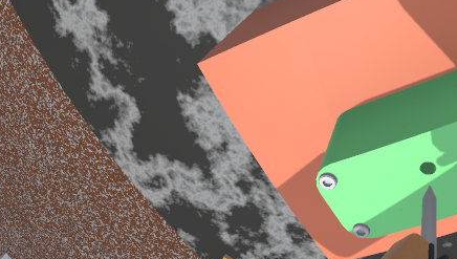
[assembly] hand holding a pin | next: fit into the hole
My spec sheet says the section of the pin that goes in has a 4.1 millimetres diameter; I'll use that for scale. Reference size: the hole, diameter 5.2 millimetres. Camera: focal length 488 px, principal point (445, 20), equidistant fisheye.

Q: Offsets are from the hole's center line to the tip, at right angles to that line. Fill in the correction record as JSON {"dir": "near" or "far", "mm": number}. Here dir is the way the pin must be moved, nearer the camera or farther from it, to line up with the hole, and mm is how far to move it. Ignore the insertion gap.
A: {"dir": "far", "mm": 1}

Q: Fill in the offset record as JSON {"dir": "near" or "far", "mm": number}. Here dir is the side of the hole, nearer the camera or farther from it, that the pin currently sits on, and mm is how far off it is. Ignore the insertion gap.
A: {"dir": "near", "mm": 1}

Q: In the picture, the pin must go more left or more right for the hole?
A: More left

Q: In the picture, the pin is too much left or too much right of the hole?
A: Too much right

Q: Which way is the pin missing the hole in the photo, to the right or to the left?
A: It's missing it to the right.
